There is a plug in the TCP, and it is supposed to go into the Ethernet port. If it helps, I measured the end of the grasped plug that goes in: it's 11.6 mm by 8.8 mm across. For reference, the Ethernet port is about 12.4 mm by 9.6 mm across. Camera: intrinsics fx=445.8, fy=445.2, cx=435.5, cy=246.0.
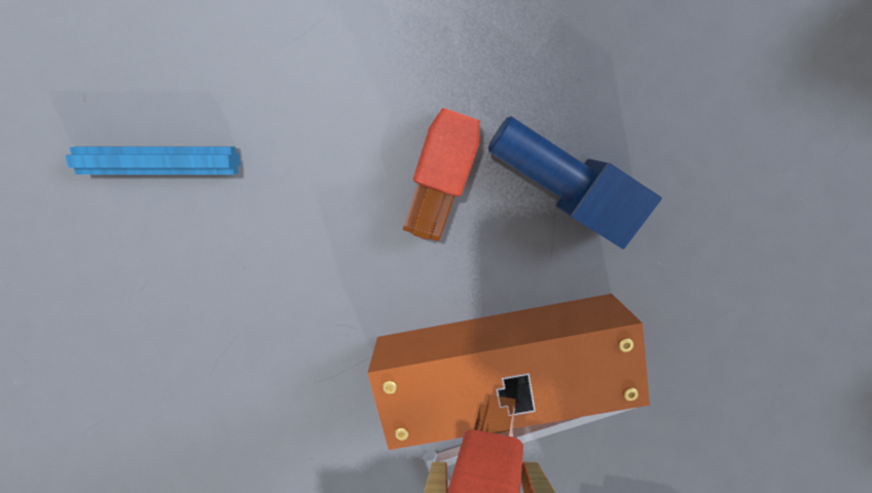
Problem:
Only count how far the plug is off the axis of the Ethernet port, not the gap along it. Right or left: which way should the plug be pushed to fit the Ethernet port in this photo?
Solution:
It should be pushed to the right.
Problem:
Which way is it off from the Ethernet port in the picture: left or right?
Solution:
Left
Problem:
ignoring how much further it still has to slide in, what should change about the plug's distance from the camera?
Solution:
make it farther
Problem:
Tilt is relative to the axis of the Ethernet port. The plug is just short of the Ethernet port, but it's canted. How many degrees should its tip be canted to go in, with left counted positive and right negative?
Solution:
+16°
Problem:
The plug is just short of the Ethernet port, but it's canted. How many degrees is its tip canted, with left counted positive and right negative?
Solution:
-16°
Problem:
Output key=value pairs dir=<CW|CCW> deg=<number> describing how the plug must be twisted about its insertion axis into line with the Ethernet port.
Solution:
dir=CCW deg=11
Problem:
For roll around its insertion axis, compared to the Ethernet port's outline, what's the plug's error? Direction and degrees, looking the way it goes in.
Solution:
Clockwise 11°
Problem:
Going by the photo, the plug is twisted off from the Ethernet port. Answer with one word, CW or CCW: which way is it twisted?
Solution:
CW
